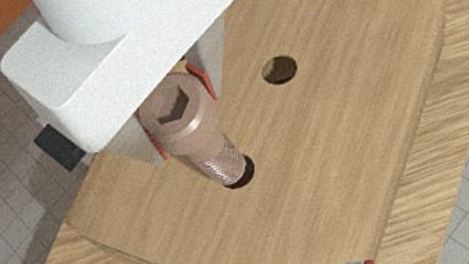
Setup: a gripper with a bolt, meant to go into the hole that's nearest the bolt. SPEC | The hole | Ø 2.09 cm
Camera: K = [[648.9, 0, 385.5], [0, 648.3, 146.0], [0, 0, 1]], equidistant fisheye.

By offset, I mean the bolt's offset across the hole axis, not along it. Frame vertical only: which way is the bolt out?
Toward the bottom
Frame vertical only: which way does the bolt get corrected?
Toward the top
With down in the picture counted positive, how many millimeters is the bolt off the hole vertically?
3.4 mm
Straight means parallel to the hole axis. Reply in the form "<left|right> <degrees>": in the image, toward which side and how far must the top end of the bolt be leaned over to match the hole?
right 3
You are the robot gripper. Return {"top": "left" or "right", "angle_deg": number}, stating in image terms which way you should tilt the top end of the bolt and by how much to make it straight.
{"top": "right", "angle_deg": 3}
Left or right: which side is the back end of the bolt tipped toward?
Left
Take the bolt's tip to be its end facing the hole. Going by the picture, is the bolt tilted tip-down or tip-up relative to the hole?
tip-up
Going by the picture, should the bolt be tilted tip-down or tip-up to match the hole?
tip-down
